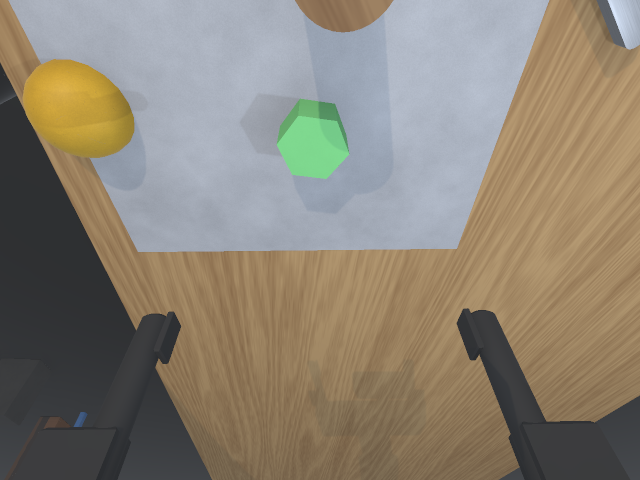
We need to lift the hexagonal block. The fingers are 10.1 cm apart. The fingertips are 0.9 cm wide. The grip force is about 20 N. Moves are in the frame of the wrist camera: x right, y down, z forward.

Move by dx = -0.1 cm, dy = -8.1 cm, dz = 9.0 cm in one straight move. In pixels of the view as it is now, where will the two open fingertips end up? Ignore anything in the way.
(237, 155) and (397, 154)

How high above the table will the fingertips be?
4.1 cm

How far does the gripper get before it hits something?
All the way
